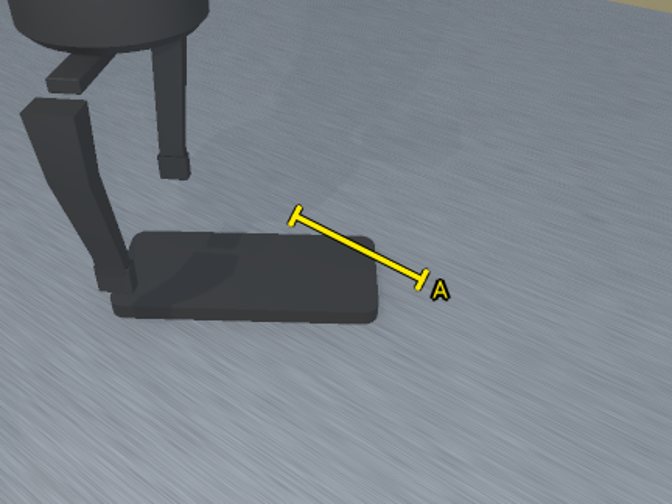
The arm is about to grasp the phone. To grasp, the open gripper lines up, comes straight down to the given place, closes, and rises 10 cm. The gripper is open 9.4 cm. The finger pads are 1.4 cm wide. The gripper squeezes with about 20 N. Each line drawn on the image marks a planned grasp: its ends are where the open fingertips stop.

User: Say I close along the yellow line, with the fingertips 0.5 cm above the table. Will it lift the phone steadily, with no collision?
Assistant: No
